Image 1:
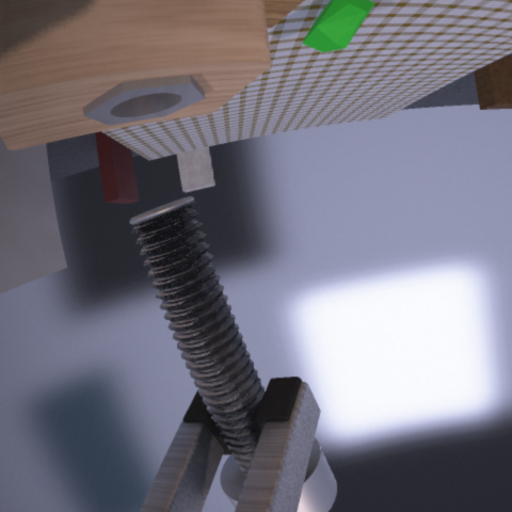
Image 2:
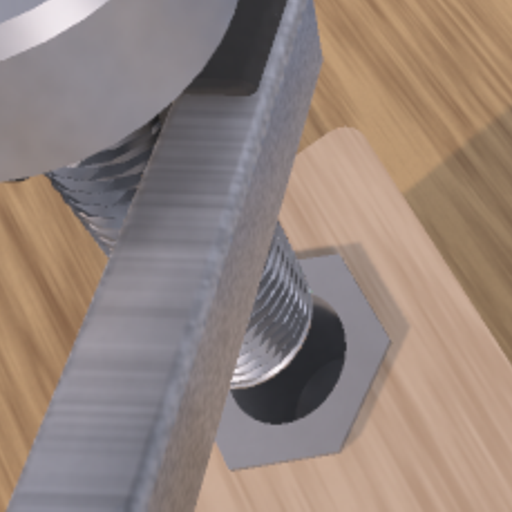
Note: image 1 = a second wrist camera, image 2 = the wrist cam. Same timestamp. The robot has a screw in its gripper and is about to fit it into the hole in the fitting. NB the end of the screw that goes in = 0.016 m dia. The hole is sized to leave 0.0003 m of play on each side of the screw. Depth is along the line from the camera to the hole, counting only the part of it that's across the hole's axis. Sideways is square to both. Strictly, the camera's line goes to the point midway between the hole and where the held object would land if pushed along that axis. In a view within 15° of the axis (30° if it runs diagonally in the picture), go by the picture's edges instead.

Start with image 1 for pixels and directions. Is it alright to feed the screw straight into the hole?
Not yet. Tilt the screw's rear end 6.5° to the left and 5.0° toward the viewer, pivoting on its leading end. Then slide it straight in.
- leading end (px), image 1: [160, 207]
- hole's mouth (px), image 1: [146, 105]
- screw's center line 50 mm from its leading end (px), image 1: [236, 400]
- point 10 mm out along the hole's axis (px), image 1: [151, 149]
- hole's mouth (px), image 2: [287, 355]
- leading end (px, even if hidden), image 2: [250, 321]
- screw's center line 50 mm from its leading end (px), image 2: [132, 128]
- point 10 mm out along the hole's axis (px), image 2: [272, 341]
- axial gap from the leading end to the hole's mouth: 22.9 mm
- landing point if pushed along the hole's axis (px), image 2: [287, 356]
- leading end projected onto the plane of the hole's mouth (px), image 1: [146, 105]
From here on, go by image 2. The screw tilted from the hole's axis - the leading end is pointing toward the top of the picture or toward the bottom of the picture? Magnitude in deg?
down, 8.0°
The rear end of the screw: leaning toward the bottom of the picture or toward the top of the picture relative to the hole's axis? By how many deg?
up, 8.0°
